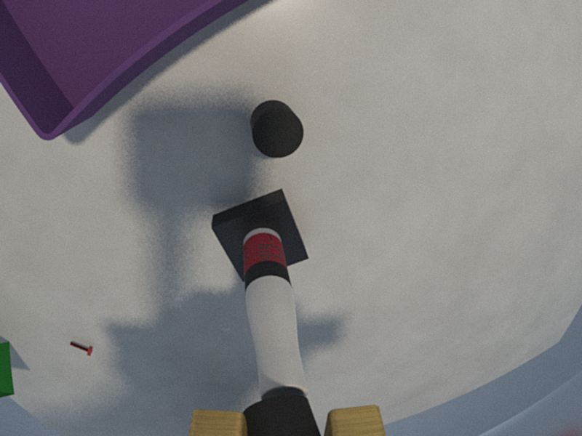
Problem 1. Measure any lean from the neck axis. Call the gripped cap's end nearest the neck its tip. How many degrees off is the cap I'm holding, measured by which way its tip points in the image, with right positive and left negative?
-7°
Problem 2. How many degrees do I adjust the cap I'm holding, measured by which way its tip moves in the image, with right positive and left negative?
7°
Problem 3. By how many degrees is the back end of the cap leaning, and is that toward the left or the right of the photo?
7°, toward the right.
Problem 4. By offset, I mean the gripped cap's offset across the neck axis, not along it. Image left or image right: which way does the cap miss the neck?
Image left
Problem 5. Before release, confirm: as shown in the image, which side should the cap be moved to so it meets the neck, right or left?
Right
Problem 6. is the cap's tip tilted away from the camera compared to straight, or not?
no
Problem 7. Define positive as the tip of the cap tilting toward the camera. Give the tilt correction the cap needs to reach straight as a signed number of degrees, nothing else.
-5
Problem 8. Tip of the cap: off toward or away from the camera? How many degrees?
Toward, 5°
